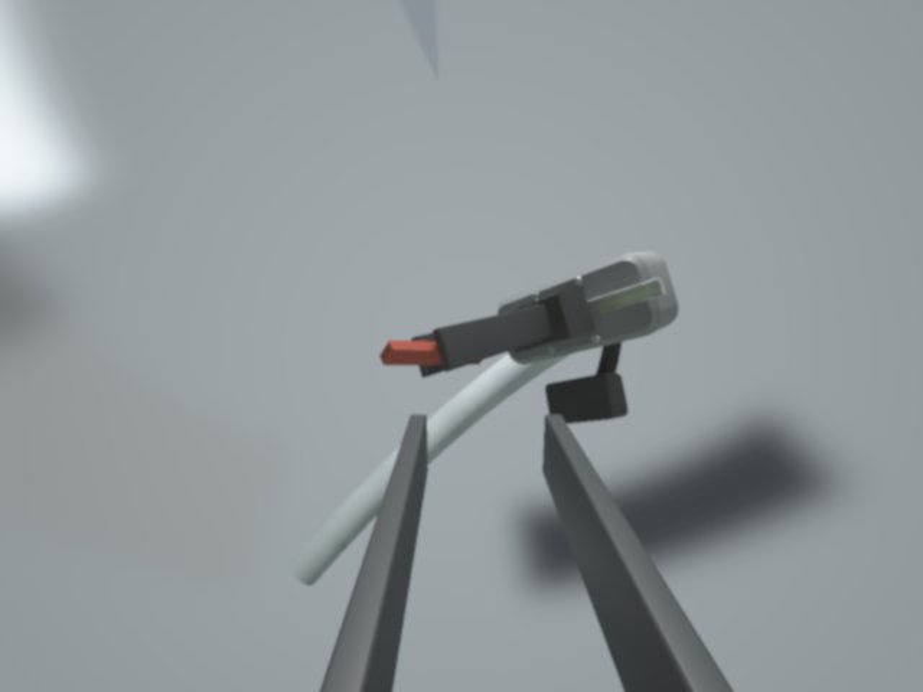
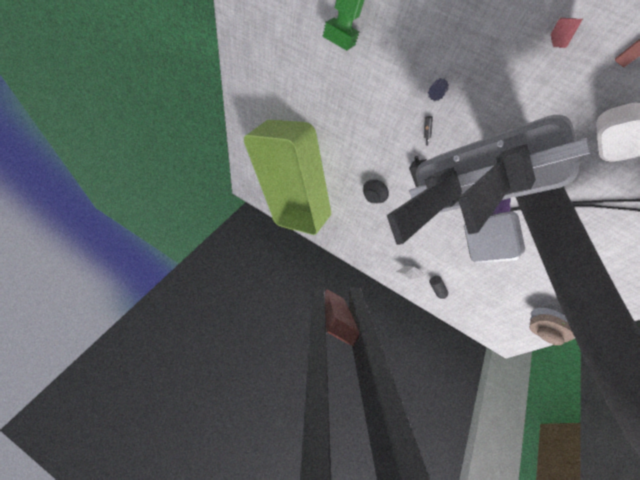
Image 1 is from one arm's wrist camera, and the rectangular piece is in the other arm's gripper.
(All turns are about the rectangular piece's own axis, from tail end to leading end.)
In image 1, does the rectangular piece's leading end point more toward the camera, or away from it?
toward

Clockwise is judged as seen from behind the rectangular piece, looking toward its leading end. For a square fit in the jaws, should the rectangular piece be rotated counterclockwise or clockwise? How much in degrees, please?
counterclockwise, 29.6°

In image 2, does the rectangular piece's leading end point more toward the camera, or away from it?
away

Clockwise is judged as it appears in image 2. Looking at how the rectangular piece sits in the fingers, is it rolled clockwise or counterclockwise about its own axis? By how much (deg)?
clockwise, 29.6°

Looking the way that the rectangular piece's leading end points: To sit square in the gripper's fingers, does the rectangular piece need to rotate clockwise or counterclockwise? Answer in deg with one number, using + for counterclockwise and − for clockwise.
29.6
